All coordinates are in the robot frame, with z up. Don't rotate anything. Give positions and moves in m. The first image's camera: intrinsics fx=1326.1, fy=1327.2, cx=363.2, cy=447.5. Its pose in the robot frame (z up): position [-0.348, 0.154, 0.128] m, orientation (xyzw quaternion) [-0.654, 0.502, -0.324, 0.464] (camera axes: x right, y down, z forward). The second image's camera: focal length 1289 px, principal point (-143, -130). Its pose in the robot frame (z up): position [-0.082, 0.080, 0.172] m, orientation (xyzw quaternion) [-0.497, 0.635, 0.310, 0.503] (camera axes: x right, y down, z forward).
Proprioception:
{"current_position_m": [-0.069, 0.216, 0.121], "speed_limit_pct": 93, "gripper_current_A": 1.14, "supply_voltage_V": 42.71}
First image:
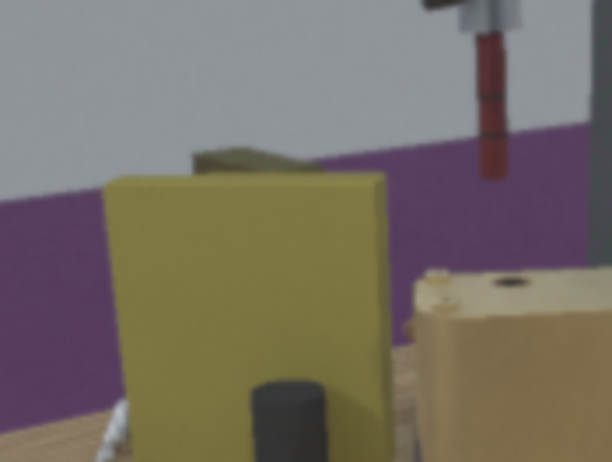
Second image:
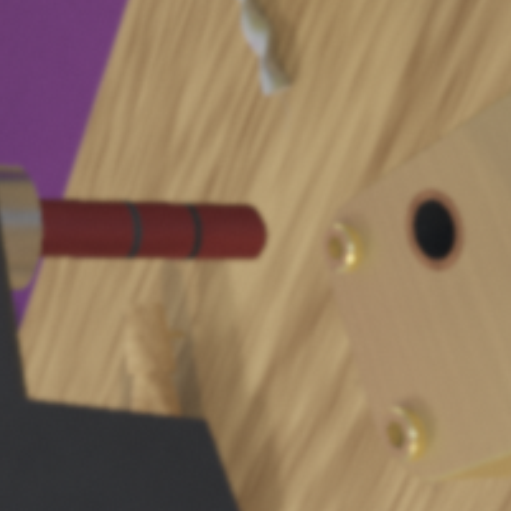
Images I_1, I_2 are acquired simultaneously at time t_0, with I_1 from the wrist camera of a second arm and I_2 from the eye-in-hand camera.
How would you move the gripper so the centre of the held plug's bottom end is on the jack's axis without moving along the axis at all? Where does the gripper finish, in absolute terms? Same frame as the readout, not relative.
[-0.068, 0.213, 0.121]

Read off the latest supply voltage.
42.71 V
